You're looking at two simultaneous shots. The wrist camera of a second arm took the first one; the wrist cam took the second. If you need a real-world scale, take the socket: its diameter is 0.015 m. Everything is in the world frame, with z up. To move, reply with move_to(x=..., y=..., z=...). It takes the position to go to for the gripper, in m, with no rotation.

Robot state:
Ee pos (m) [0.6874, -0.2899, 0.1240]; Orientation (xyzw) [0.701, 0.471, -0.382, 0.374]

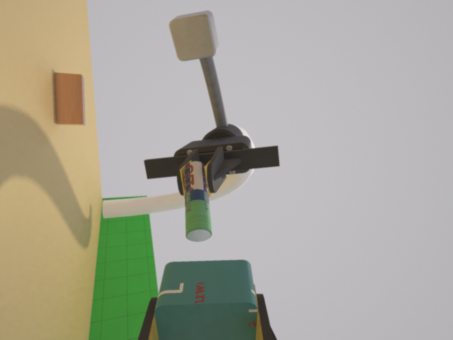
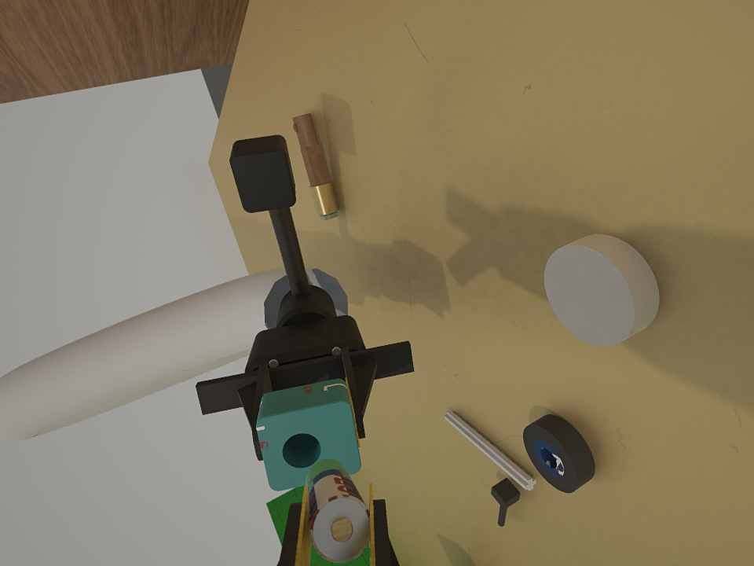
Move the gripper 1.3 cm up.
move_to(x=0.6874, y=-0.2899, z=0.1370)
